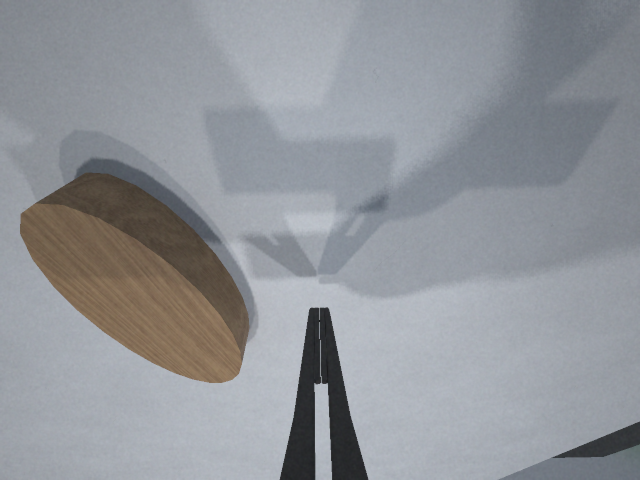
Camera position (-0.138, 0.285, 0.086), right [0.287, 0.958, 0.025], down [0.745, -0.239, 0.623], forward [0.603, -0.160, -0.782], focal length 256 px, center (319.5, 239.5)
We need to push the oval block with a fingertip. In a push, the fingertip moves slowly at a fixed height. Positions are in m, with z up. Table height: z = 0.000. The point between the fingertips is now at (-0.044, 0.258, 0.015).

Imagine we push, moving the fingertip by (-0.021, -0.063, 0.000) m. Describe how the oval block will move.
It slides along with almost no turn.
